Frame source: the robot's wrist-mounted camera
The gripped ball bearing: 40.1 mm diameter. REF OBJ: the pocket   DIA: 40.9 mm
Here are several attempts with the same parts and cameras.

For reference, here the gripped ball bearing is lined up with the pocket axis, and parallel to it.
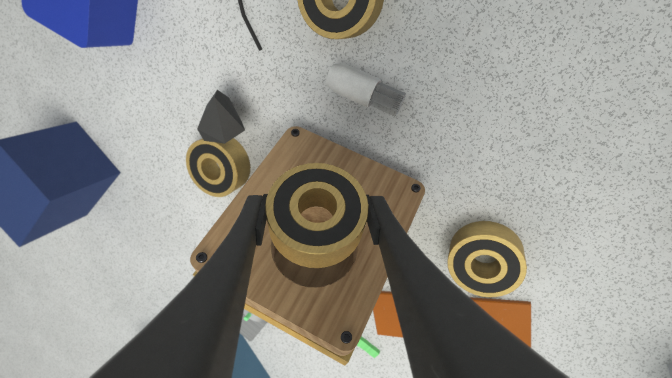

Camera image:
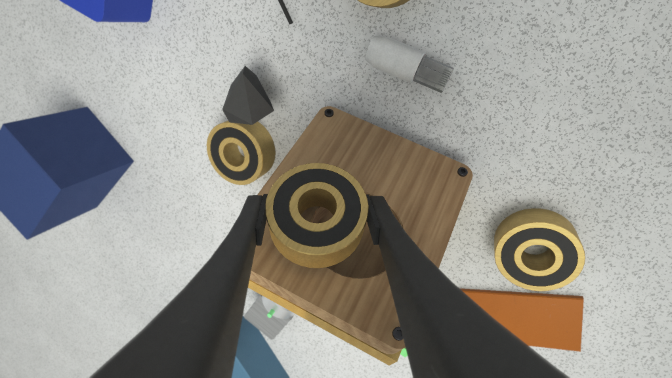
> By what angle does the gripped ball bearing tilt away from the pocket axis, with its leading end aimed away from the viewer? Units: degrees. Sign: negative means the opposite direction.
1.0
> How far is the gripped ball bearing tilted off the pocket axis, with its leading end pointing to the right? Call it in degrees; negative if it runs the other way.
1.1
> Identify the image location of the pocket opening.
(357, 231)
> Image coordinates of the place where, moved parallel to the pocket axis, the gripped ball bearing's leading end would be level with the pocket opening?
(316, 227)
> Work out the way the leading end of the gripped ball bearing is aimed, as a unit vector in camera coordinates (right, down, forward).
[-0.06, 0.50, 0.87]

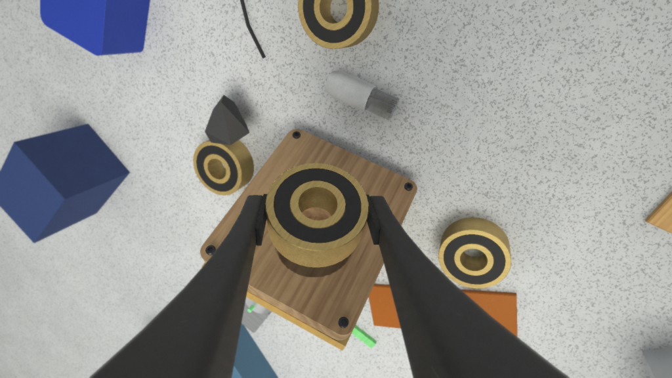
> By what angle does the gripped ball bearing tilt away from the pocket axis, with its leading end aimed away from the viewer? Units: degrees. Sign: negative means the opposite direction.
-3.6
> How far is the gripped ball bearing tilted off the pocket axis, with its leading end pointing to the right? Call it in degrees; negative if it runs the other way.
-1.4
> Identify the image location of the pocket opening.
(314, 238)
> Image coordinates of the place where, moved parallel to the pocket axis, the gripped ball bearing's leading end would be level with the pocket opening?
(313, 254)
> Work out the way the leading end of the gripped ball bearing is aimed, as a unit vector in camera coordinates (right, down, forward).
[-0.11, 0.56, 0.82]

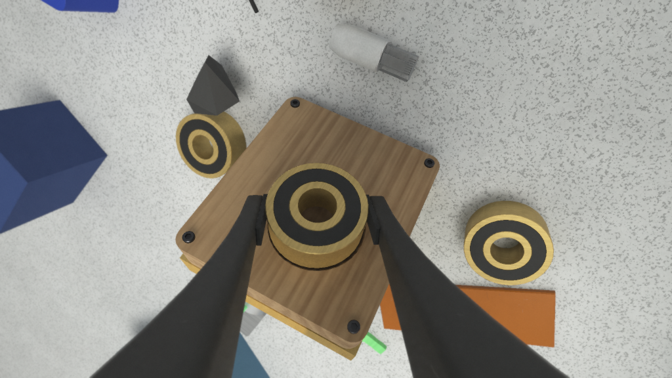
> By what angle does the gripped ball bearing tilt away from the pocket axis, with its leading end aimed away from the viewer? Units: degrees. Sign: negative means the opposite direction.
0.0
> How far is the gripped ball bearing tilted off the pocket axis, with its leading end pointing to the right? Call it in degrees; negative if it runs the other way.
0.0
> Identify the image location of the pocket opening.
(317, 223)
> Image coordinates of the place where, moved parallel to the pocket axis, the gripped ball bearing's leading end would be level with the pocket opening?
(316, 223)
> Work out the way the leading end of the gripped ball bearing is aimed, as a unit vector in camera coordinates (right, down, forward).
[-0.08, 0.51, 0.86]

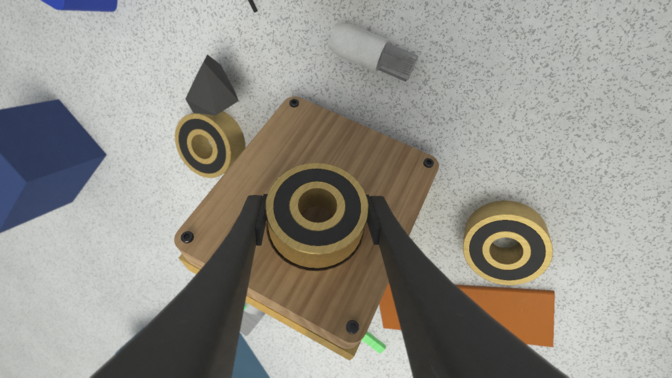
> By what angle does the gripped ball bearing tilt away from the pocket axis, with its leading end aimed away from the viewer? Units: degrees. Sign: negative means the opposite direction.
-0.4
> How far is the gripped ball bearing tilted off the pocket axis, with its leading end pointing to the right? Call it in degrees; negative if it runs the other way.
-0.2
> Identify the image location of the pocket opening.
(316, 223)
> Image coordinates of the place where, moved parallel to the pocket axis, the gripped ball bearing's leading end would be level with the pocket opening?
(316, 223)
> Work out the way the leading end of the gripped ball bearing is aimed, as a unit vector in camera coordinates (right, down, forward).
[-0.09, 0.51, 0.86]

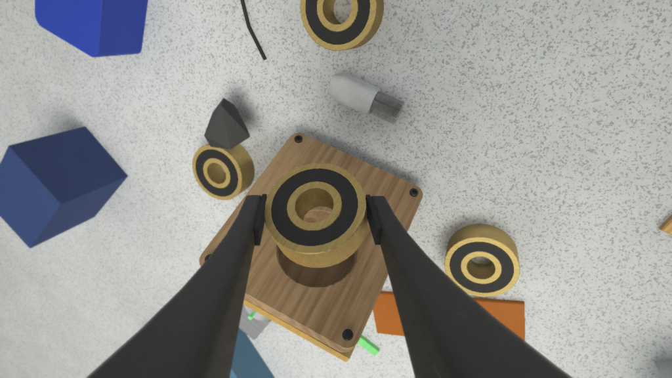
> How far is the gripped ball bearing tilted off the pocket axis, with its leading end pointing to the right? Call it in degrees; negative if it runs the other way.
11.0
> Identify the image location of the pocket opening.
(317, 246)
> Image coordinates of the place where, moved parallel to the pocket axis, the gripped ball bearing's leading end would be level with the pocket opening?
(317, 250)
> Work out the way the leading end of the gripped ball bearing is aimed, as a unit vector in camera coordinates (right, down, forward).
[0.11, 0.51, 0.85]

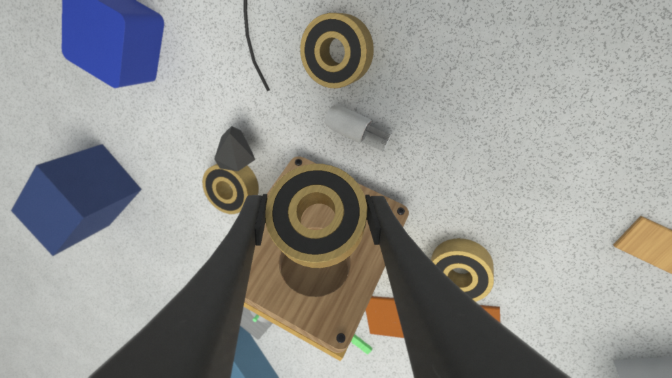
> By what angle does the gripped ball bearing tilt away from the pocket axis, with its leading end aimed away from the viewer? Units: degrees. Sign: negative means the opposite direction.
11.3
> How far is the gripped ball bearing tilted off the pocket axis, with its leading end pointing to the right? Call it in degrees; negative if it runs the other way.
5.0
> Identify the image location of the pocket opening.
(315, 260)
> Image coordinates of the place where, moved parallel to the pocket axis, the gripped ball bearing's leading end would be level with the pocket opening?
(314, 266)
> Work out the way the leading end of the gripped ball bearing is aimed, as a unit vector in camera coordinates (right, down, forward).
[0.02, 0.33, 0.95]

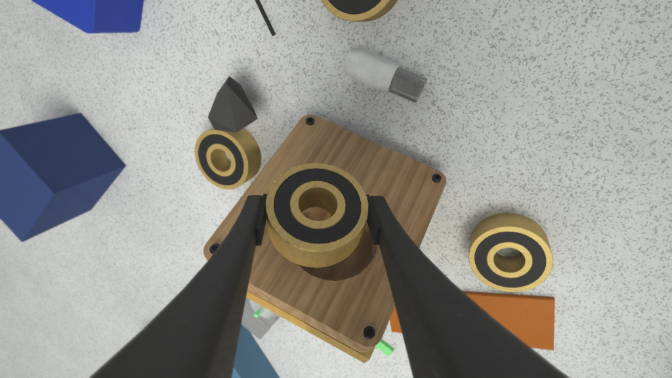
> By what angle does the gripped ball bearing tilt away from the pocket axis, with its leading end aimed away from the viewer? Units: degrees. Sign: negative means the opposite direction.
-2.9
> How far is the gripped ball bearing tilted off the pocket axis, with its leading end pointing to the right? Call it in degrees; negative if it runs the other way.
-1.4
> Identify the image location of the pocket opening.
(333, 235)
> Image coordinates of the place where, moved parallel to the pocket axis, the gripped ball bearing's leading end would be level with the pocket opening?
(314, 236)
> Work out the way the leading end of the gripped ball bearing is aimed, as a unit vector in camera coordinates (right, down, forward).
[-0.11, 0.55, 0.83]
